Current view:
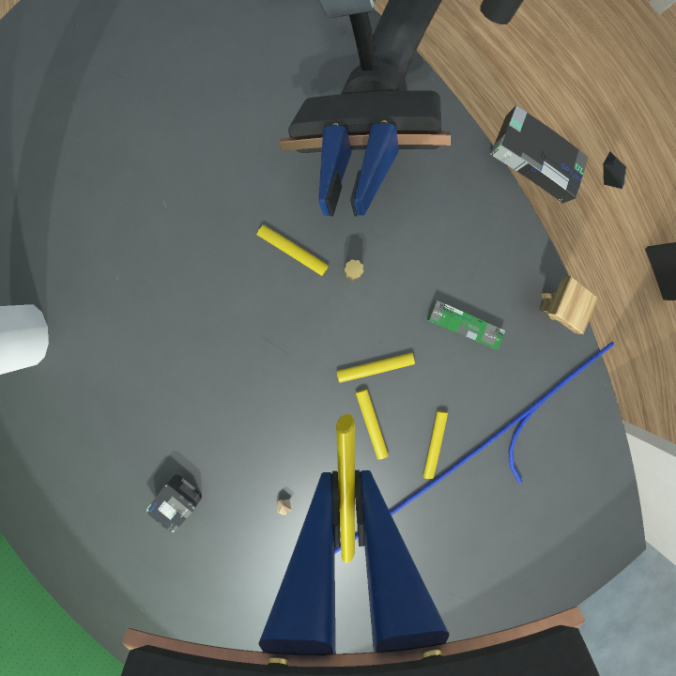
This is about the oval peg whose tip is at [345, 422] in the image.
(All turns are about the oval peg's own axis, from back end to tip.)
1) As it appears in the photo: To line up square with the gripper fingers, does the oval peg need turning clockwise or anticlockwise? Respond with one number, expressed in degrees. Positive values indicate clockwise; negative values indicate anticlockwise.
-11
